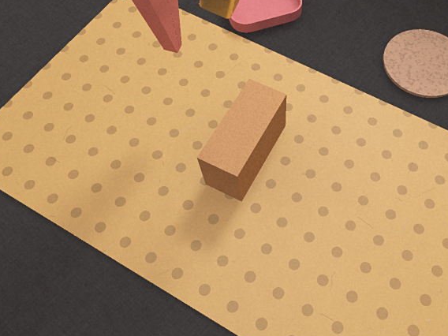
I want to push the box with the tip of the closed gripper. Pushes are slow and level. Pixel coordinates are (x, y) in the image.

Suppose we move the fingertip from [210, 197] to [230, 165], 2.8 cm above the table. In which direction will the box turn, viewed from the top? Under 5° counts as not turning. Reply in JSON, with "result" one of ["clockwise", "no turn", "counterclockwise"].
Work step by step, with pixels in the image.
In the image, it goes mostly up.
The center of mass is at [245, 140].
The push's line passes through the center of mass.
Pushing up, through the center of mass, slides it with almost no turn.
Answer: {"result": "no turn"}
